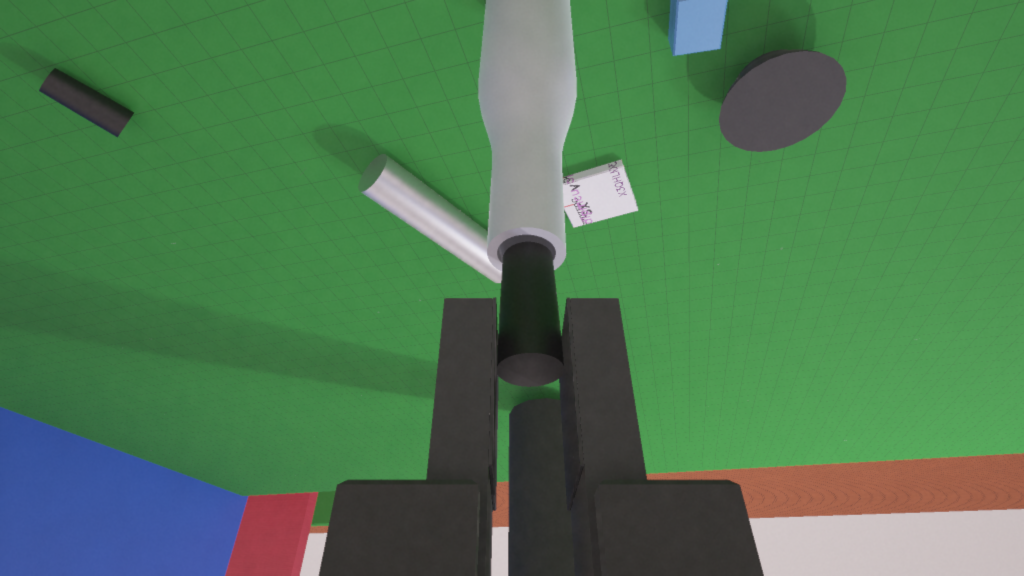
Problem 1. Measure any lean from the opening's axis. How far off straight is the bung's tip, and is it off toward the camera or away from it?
3°, away from the camera

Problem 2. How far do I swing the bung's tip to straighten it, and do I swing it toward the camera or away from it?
3°, toward the camera

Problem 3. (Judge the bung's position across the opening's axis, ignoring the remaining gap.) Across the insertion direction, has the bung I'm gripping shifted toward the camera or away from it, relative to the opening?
It has shifted away from the camera.

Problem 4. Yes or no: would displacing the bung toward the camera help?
Yes

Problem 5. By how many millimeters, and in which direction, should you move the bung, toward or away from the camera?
1.2 mm toward the camera
